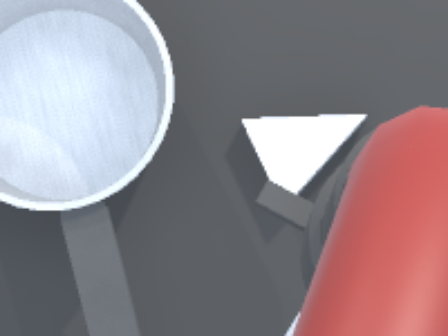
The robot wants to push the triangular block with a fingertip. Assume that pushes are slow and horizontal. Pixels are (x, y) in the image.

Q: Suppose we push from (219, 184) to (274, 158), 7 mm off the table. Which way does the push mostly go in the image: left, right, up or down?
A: right

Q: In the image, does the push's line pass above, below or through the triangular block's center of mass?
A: Through it

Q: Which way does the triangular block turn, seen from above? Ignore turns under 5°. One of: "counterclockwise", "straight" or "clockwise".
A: straight
